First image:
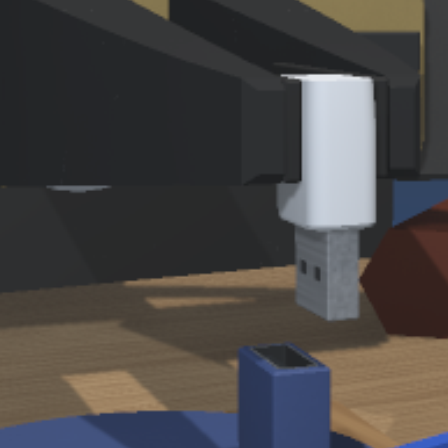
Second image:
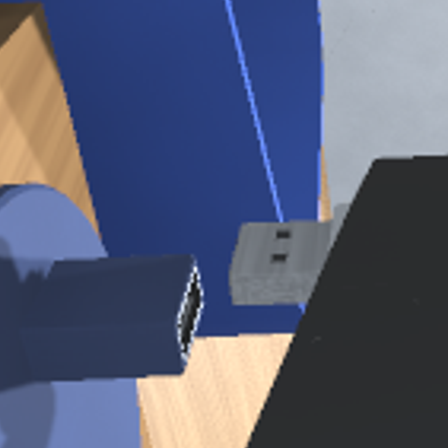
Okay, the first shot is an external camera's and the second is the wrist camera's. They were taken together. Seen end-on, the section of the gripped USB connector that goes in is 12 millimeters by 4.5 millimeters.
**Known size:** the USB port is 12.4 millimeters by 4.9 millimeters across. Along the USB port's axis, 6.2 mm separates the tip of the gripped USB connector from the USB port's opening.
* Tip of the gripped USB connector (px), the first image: (326, 311)
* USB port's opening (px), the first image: (283, 356)
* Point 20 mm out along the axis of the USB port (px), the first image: (283, 207)
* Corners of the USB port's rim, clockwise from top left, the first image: (251, 347), (285, 344), (316, 365), (280, 369)
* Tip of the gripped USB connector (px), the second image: (236, 263)
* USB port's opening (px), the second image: (190, 312)
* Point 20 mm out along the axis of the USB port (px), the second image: (351, 304)
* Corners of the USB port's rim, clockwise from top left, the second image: (195, 268), (201, 300), (184, 359), (177, 325)
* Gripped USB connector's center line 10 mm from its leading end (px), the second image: (318, 260)
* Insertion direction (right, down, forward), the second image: [-1.00, 0.05, -0.01]
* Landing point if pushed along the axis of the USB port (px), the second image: (186, 265)
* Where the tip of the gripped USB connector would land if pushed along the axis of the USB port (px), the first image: (326, 357)
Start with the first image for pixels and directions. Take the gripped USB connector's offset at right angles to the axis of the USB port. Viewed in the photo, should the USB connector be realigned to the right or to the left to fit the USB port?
Left
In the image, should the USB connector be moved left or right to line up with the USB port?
Left
